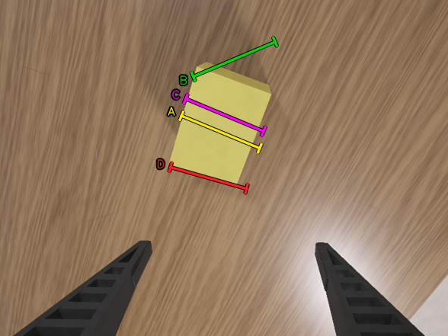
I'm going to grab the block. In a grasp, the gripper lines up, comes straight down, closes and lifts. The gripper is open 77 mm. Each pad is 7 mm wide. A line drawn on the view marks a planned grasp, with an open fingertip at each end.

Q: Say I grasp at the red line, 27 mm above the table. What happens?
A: The fingers miss it, and close on air.
